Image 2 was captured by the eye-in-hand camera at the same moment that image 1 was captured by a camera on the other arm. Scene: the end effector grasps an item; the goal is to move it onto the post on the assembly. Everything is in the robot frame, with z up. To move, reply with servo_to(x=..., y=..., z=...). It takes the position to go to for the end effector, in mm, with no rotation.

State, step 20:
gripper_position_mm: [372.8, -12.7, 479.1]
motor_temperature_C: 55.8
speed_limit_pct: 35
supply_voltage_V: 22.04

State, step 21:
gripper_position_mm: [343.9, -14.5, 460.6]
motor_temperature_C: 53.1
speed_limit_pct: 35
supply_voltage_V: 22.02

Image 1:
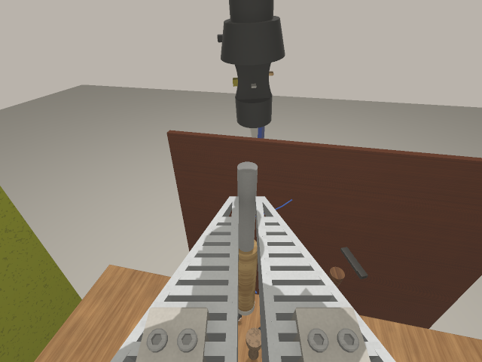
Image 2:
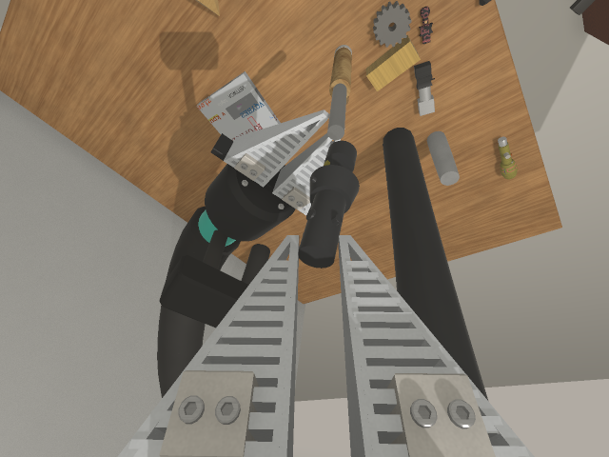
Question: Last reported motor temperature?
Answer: 53.1 C
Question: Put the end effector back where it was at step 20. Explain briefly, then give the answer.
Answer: Now at [343.9, -14.5, 460.6]
Move by [28.9, 1.8, 18.5]
x: 343.9 + 28.9 = 372.8
y: -14.5 + 1.8 = -12.7
z: 460.6 + 18.5 = 479.1
Final answer: servo_to(x=372.8, y=-12.7, z=479.1)
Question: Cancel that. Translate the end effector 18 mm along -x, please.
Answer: servo_to(x=325.9, y=-14.5, z=460.6)
